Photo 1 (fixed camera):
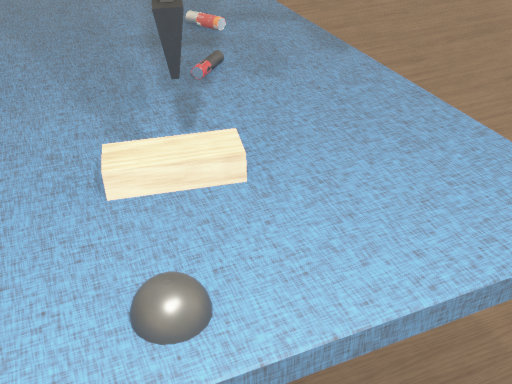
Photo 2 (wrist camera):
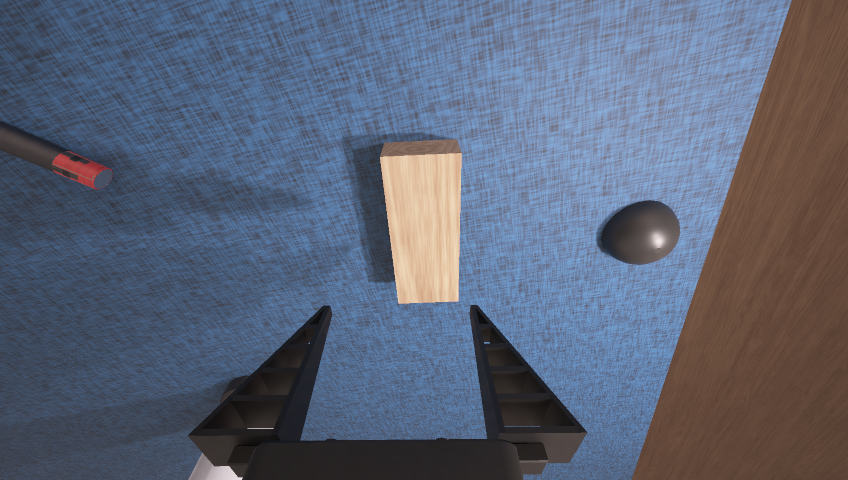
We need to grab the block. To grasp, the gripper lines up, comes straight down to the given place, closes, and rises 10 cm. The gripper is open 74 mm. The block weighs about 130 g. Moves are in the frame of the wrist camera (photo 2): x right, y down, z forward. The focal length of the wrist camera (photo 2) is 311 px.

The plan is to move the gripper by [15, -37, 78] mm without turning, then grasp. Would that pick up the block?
Yes

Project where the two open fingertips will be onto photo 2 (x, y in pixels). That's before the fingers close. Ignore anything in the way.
[379, 240] and [473, 240]

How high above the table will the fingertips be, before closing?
28 mm
